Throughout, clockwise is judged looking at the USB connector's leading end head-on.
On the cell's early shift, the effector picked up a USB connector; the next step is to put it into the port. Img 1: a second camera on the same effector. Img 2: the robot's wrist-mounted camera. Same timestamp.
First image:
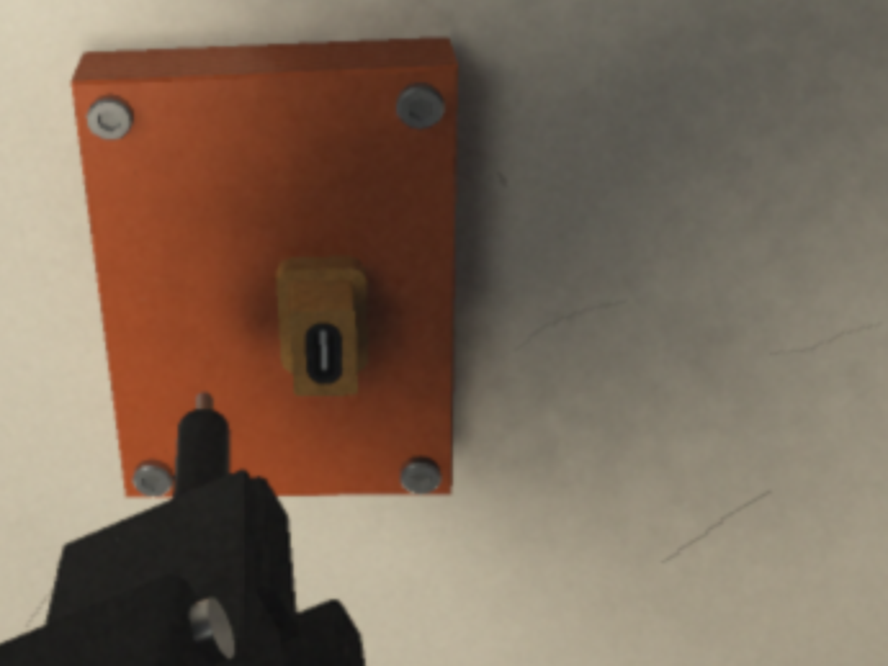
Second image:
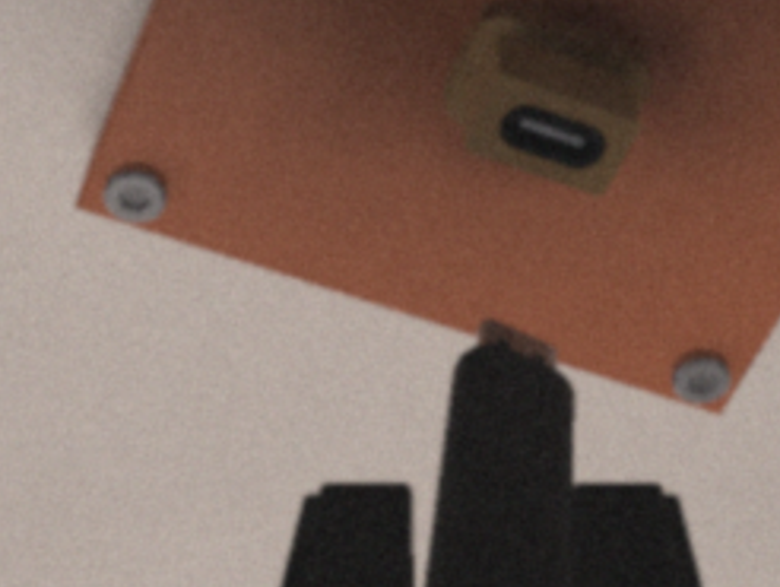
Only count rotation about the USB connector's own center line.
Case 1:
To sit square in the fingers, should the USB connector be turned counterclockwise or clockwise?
Clockwise

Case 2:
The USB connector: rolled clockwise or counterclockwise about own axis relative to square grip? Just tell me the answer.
Counterclockwise
